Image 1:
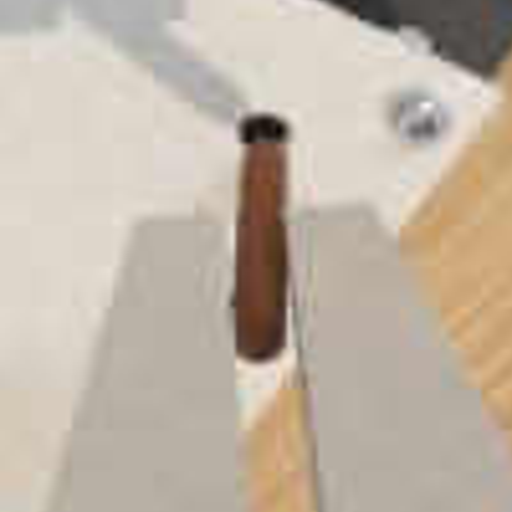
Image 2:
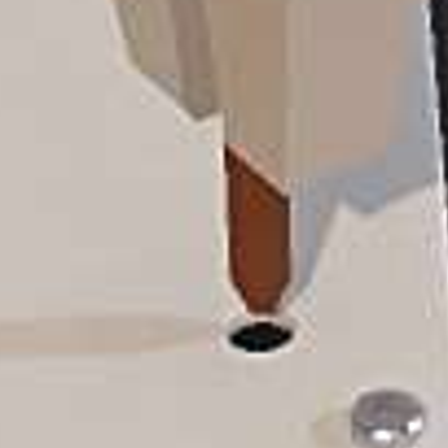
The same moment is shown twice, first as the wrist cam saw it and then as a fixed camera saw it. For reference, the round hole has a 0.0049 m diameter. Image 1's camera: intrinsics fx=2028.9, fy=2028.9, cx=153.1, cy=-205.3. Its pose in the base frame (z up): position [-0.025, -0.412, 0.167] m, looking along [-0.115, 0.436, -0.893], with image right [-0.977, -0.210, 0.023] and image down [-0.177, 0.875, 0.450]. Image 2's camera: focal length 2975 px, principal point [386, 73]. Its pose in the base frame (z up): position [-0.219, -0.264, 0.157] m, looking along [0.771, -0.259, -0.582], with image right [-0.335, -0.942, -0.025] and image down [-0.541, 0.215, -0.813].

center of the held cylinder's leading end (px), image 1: [265, 147]
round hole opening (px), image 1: [263, 138]
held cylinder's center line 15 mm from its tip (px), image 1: [261, 245]
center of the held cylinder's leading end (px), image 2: [261, 308]
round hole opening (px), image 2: [259, 327]
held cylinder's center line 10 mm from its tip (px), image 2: [257, 189]
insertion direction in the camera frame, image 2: [0.03, 0.81, 0.58]
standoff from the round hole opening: 1.8 mm
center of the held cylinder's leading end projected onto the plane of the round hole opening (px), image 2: [262, 326]
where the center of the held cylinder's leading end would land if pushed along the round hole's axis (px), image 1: [264, 136]
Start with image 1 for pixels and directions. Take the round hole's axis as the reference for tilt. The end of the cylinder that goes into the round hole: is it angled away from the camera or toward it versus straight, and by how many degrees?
Away from the camera, 5°
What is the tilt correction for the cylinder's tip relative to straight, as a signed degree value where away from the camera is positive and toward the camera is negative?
-5°
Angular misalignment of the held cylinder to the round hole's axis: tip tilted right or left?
right
